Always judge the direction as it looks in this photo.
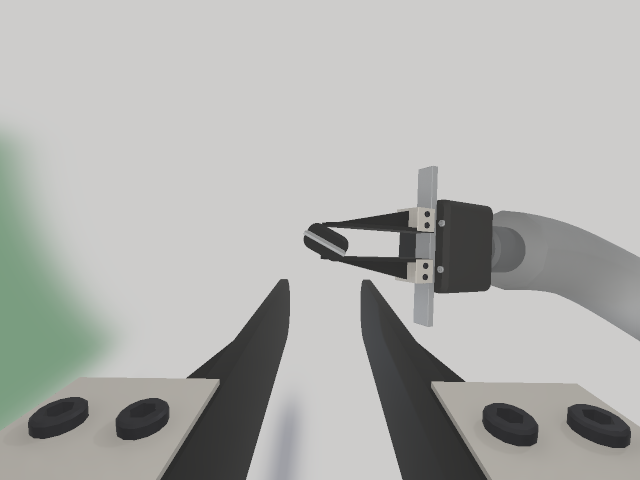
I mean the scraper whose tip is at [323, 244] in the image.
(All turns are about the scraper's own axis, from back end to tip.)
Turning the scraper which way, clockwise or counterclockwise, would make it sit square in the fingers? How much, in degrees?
counterclockwise, 27°
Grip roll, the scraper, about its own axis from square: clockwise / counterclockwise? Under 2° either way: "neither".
clockwise
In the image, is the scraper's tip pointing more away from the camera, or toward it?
toward
